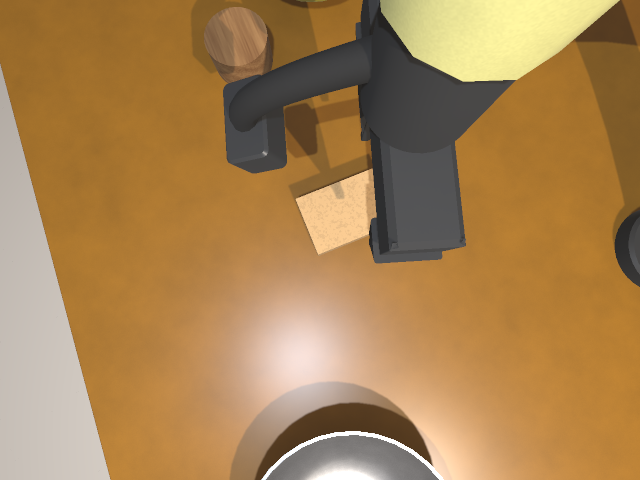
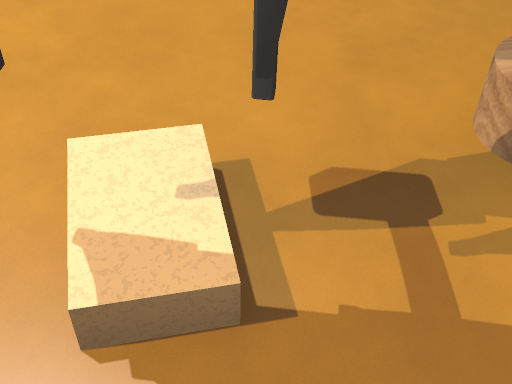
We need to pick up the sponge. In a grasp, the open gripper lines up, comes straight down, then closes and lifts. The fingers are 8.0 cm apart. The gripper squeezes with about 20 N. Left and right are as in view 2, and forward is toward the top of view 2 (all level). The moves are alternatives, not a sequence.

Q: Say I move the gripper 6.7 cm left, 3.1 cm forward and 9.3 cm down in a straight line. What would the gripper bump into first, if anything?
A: The sponge

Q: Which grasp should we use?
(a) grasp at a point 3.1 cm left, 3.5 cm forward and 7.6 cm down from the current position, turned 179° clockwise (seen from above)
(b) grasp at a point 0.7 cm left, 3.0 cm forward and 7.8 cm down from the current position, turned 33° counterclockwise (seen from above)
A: (b)

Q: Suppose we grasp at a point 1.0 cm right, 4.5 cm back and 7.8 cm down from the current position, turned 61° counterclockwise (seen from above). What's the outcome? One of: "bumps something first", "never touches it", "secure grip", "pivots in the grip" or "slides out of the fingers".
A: bumps something first

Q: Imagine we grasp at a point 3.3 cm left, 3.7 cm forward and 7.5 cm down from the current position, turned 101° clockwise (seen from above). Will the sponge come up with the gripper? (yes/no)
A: no

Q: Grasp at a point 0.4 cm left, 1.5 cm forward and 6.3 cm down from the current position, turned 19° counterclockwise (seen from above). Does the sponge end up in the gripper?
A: No

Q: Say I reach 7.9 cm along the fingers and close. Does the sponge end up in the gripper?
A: Yes
